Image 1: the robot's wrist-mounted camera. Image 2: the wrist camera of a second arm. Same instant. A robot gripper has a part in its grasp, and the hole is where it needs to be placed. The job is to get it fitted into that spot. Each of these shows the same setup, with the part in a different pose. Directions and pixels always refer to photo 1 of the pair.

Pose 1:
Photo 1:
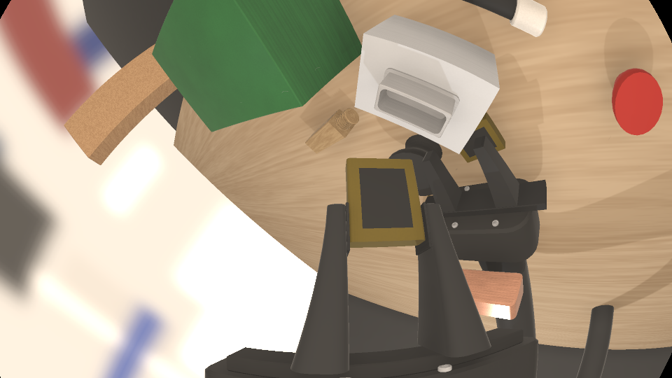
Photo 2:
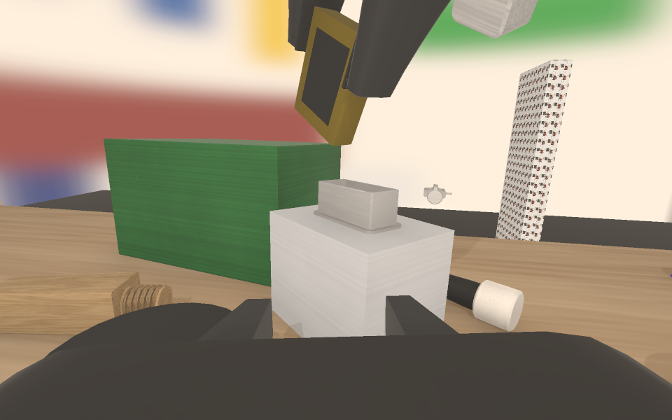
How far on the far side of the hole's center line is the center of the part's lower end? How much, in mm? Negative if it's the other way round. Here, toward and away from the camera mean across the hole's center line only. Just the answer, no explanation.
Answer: 16
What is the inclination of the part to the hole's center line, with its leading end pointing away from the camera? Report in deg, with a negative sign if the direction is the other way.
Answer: -1
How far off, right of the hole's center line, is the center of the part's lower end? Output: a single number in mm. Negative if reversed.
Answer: -2
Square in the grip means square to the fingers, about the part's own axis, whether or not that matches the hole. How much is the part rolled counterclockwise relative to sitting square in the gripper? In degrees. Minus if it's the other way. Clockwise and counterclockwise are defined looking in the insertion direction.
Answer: 0
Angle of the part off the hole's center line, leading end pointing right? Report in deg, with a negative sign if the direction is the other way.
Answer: -30
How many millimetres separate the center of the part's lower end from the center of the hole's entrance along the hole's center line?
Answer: 24 mm

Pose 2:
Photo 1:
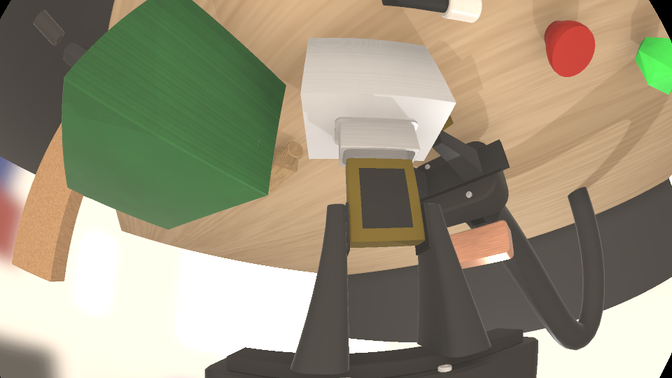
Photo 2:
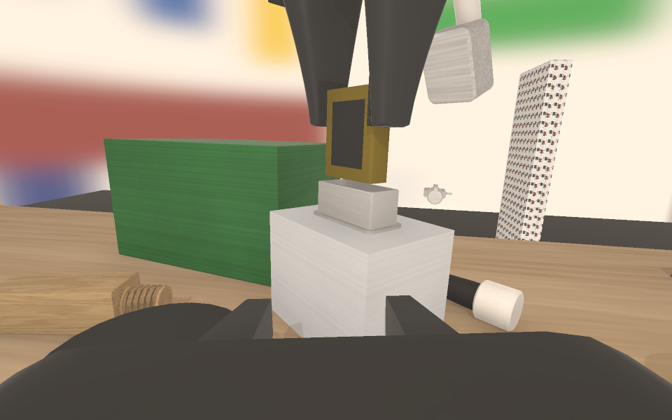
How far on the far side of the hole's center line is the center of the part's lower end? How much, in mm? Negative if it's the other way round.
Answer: 1
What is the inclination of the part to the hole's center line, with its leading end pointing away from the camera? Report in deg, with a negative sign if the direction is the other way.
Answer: 0
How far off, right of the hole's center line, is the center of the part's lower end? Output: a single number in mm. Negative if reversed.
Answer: 0
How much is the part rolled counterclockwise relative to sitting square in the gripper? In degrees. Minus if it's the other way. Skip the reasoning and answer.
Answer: 0
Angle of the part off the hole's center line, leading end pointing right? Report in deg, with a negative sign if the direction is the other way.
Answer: 0
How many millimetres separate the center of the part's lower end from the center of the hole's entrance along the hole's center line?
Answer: 3 mm

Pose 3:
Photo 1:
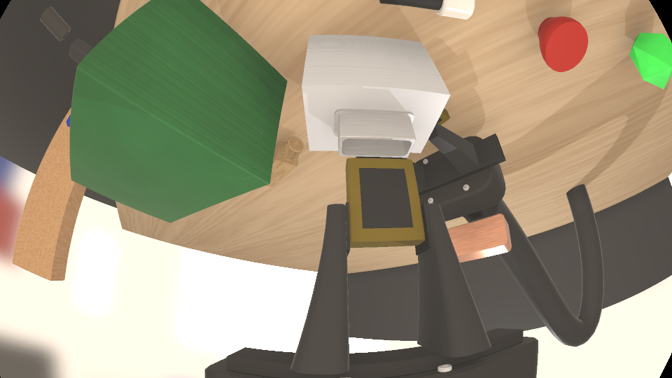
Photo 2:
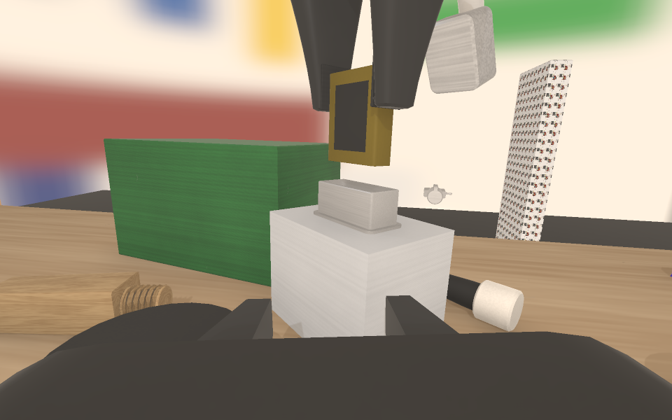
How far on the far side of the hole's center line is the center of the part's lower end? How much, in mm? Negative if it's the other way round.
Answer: 0
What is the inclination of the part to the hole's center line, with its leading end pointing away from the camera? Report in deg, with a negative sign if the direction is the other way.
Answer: 0
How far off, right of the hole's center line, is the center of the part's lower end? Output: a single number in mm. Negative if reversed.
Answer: 0
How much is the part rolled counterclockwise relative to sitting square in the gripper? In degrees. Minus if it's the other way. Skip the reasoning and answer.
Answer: 0
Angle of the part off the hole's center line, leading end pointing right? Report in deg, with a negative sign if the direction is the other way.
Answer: 0
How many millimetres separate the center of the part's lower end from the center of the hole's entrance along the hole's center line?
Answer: 9 mm

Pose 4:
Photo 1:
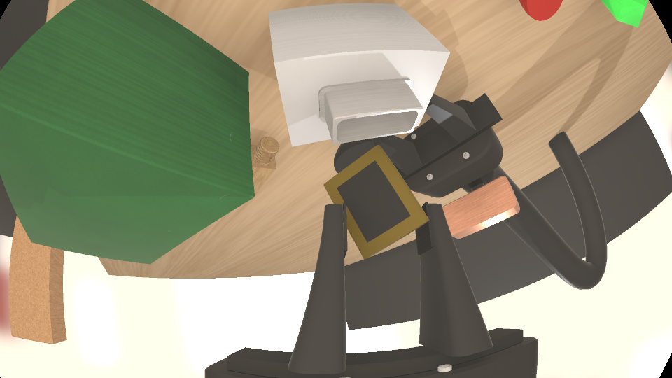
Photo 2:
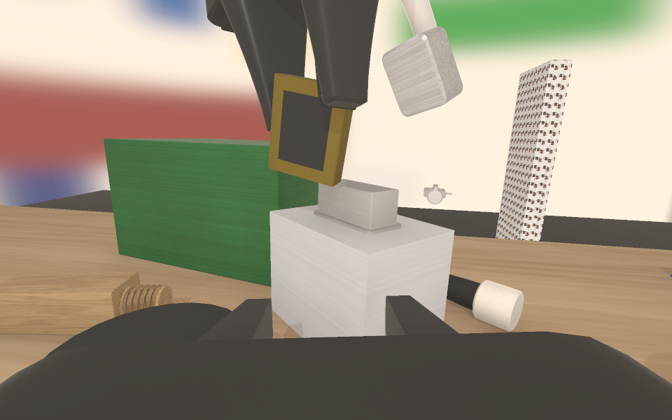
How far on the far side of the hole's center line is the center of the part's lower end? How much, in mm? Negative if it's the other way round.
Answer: 16
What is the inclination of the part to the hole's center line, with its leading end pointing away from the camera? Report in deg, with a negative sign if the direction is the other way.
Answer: -6
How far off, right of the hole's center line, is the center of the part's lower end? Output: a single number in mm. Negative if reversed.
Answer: -15
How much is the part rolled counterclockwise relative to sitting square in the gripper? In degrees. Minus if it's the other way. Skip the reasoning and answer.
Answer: 30
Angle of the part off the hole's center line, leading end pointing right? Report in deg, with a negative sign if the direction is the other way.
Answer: -12
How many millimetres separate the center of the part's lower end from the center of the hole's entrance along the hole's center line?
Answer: 5 mm

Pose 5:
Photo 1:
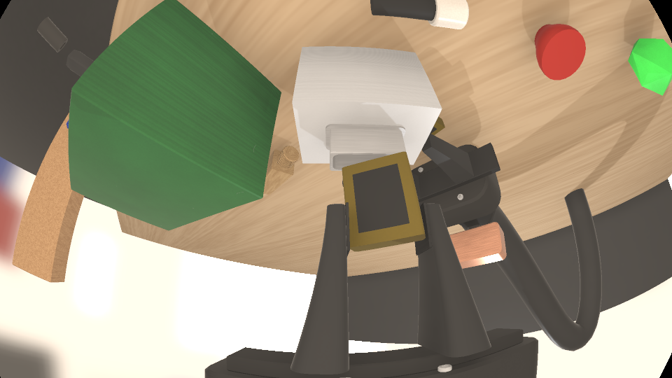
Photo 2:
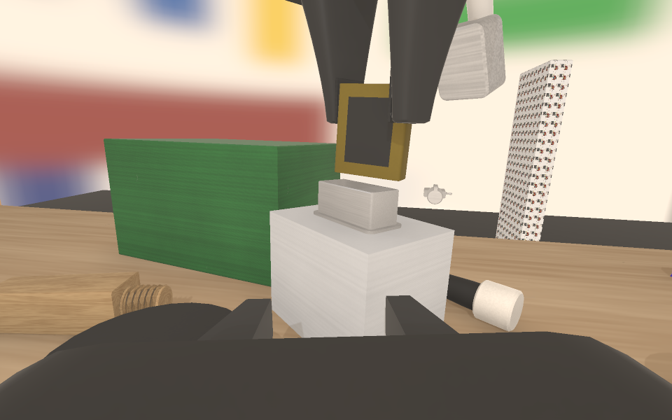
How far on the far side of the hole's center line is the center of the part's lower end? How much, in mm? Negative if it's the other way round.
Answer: -4
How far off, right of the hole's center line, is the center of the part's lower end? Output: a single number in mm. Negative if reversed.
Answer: 4
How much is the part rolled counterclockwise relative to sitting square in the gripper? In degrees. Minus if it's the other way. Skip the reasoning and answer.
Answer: 24
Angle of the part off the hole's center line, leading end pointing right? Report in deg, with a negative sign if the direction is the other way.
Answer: -3
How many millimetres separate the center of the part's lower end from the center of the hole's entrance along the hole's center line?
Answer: 4 mm

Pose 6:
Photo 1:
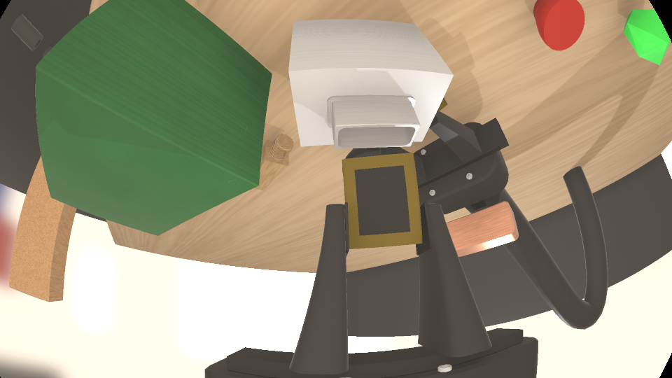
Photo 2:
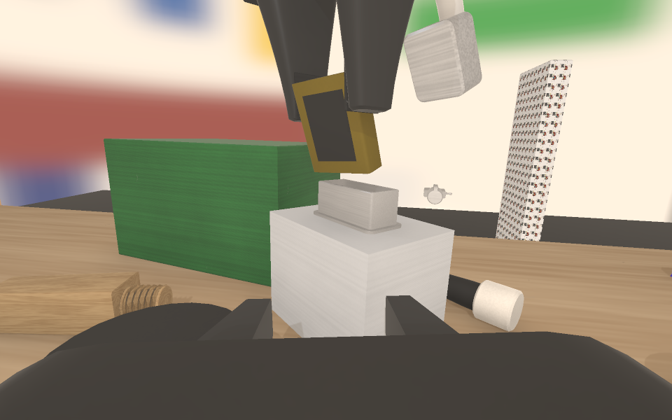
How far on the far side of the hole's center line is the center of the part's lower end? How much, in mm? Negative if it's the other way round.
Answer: 6
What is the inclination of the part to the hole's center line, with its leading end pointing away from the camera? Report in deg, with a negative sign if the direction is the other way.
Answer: -17
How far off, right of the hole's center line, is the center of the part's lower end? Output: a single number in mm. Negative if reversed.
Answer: -2
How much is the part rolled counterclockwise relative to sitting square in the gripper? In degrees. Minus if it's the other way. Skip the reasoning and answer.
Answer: 11
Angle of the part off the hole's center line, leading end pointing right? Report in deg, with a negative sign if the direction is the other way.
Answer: 6
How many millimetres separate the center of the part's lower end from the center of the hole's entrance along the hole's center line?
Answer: 7 mm
